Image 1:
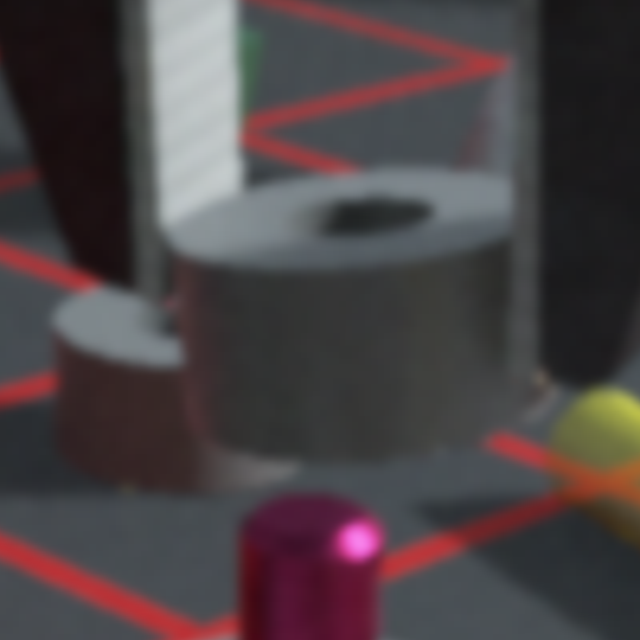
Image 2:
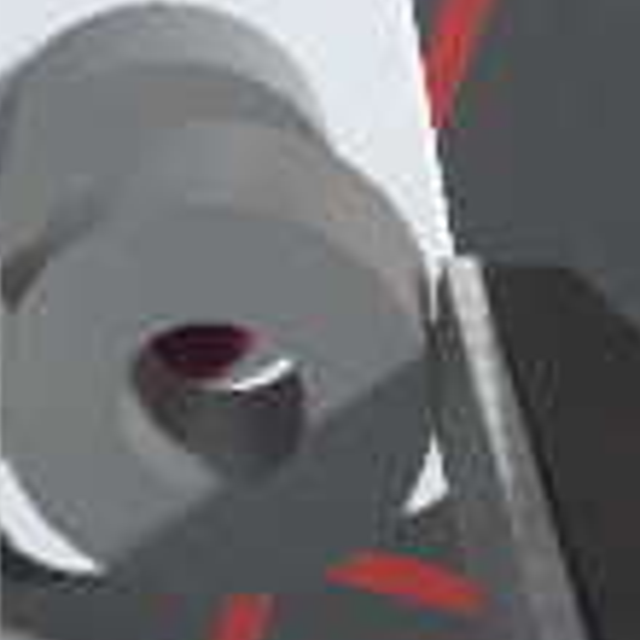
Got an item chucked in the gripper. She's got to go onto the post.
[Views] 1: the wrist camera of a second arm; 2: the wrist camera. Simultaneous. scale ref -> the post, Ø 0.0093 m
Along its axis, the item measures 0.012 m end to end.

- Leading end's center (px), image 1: (371, 406)
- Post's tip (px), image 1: (312, 513)
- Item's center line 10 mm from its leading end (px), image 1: (358, 248)
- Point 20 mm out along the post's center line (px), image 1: (324, 201)
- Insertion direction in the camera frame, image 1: [-0.05, 0.85, 0.52]
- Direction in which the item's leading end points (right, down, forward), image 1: [0.08, 0.88, 0.47]
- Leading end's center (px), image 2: (227, 311)
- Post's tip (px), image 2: (182, 322)
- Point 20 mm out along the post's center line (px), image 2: (205, 483)
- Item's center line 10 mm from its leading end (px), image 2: (214, 390)
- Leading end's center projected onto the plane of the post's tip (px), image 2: (218, 265)
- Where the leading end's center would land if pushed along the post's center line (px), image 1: (367, 502)

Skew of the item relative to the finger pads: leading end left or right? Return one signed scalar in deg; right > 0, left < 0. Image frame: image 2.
+8

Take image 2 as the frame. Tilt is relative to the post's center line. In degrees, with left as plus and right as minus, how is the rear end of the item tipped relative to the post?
+8°

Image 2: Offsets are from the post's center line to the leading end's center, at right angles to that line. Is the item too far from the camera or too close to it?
Too close to the camera, by 3 mm.
